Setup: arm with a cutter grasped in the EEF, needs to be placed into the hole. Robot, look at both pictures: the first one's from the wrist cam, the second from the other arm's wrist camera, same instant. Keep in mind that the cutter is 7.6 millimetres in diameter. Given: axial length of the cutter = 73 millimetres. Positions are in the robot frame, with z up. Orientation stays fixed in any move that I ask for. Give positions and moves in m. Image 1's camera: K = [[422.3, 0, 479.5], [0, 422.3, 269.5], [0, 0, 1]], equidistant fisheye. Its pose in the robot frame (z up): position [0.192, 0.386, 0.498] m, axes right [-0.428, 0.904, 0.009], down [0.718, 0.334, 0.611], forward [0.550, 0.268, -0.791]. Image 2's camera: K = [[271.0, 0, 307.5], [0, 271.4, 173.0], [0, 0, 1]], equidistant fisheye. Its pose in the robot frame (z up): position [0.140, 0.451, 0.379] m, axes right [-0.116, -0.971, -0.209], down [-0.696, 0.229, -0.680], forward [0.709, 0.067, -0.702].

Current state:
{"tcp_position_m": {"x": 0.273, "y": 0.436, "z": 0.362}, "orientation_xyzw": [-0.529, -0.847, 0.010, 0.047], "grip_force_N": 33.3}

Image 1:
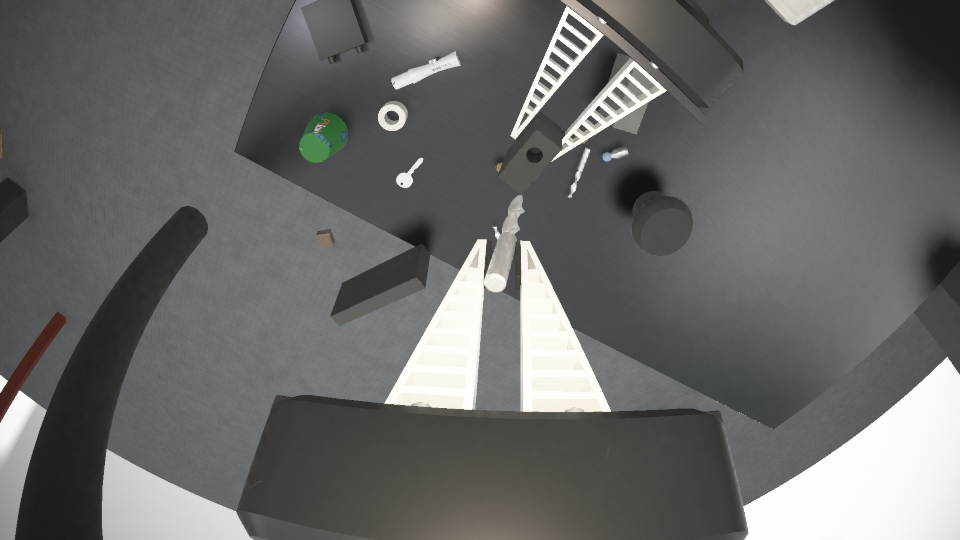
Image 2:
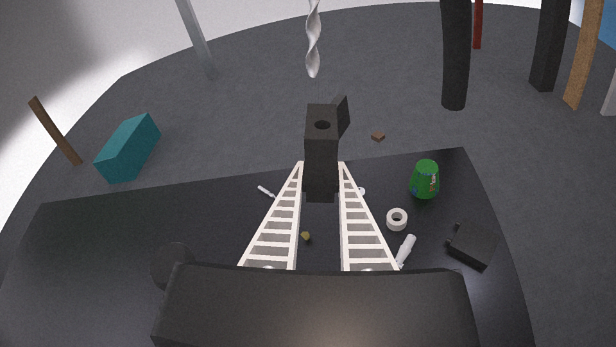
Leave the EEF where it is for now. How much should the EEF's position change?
{"x": 0.000, "y": 0.000, "z": 0.000}
